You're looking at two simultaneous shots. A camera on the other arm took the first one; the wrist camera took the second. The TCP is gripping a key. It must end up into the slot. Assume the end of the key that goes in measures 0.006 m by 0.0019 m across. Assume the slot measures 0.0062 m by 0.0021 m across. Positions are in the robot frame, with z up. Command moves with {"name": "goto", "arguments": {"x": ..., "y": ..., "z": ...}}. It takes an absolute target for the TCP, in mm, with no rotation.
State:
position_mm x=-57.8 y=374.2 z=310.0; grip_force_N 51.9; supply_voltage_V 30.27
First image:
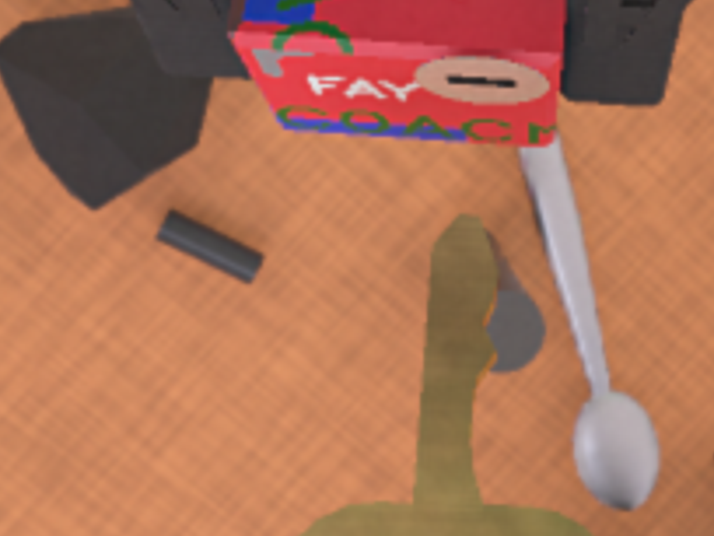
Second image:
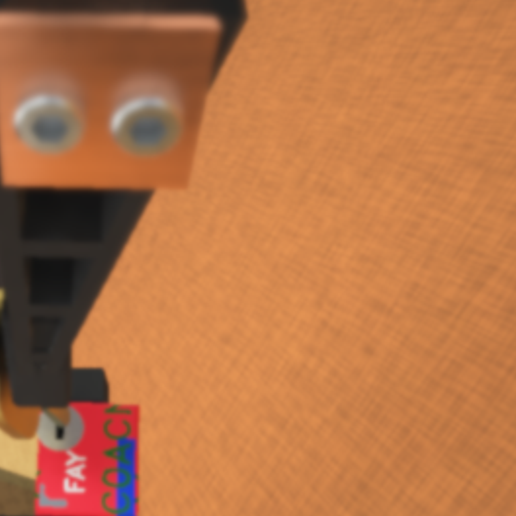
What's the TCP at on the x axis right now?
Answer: -57.8 mm
